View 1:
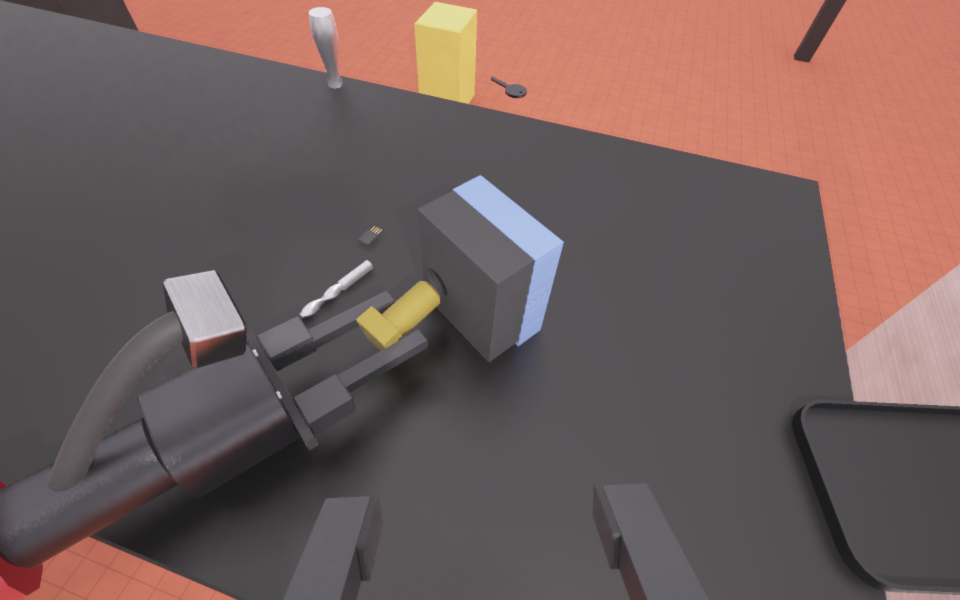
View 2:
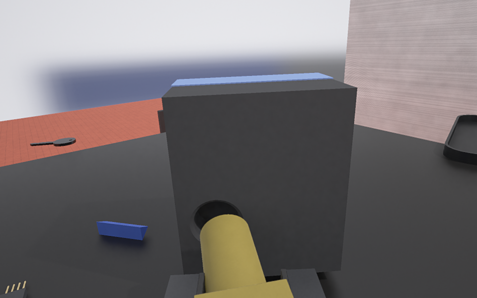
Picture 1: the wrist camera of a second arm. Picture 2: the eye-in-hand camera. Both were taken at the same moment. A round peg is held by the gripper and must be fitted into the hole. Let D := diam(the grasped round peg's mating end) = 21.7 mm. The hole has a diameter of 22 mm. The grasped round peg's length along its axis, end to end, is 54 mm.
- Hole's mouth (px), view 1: [437, 283]
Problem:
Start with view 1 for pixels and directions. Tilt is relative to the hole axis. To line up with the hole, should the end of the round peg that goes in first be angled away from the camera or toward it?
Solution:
away
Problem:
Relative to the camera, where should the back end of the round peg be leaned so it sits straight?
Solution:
Toward the camera
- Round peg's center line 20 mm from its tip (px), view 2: [231, 266]
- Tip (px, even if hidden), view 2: [224, 231]
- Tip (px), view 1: [431, 290]
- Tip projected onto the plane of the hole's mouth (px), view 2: [224, 221]
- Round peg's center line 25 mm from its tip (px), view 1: [406, 313]
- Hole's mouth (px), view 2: [216, 223]
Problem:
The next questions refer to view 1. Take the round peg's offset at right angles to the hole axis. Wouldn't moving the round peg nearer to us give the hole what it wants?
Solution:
No
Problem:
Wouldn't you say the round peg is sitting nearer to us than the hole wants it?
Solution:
Yes
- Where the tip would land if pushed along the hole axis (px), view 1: [439, 285]
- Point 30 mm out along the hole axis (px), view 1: [403, 304]
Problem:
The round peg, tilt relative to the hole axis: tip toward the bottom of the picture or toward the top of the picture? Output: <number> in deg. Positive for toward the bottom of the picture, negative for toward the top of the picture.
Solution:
-10
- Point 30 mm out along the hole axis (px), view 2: [216, 269]
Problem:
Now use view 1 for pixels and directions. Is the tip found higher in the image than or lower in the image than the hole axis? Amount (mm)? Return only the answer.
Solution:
2.3 mm lower
